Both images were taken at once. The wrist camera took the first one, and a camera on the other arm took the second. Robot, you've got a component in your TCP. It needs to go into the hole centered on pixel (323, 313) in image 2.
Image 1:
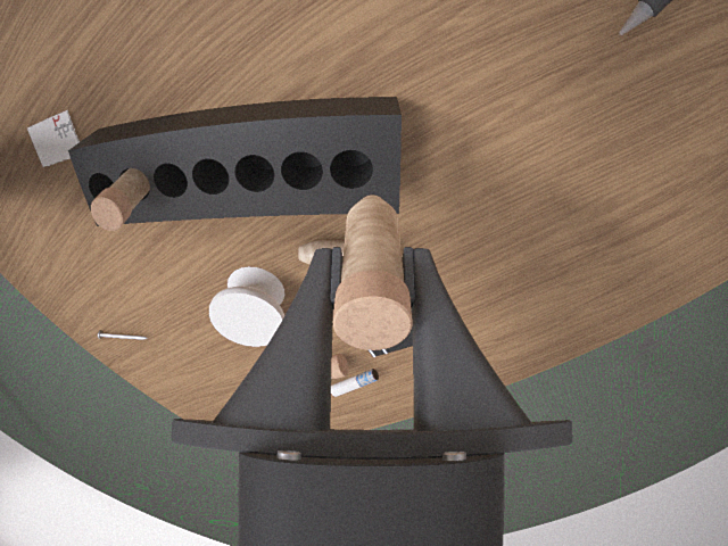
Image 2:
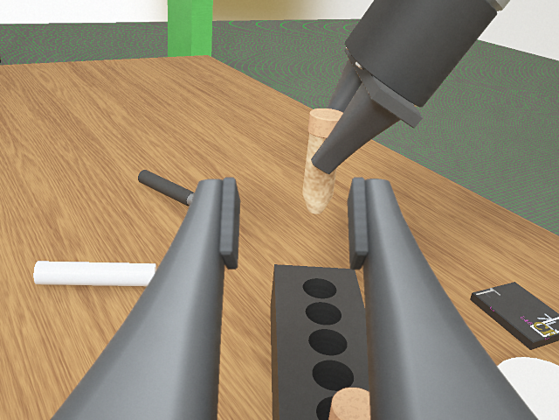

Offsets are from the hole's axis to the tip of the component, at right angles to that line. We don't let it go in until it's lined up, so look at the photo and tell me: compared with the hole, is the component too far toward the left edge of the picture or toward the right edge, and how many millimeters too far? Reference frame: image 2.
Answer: Toward the left edge, 12.0 mm
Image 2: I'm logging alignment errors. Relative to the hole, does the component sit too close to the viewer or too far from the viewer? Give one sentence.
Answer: It sits too far from the viewer.
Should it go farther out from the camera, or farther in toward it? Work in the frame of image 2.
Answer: Farther in toward the camera, 29.9 mm.
